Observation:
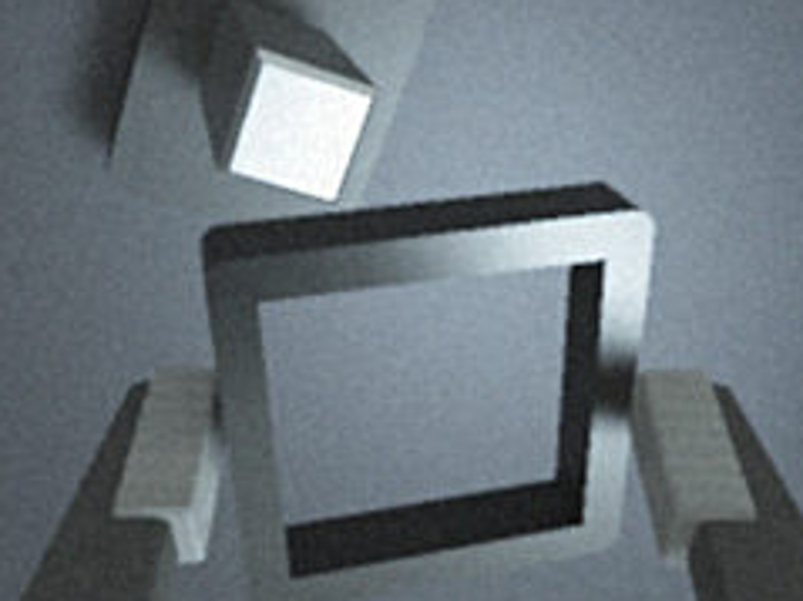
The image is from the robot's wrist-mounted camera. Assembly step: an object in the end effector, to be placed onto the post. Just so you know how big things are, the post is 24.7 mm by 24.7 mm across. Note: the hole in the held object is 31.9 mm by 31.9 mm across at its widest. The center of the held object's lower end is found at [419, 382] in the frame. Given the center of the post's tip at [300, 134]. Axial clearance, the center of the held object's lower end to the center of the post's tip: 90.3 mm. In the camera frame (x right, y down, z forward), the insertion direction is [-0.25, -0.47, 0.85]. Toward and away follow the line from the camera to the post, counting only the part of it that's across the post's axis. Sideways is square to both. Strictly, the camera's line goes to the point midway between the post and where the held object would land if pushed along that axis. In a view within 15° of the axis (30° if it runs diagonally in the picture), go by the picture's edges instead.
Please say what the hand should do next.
Turn the object 23° clockwise, as seen from its tail end. Then slide it straight on.
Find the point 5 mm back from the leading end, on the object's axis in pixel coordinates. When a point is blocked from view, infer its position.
[431, 408]
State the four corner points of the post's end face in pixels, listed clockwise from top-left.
[264, 64], [368, 99], [332, 198], [231, 169]
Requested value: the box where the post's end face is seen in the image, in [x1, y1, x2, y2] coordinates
[231, 64, 368, 198]
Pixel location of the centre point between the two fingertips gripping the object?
[428, 393]
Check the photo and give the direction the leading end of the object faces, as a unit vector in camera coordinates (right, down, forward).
[-0.22, -0.46, 0.86]
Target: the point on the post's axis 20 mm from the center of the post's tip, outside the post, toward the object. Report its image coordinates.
[318, 169]
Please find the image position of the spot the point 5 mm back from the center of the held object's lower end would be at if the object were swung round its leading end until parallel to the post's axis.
[432, 408]
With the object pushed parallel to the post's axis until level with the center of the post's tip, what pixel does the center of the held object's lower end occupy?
[291, 130]
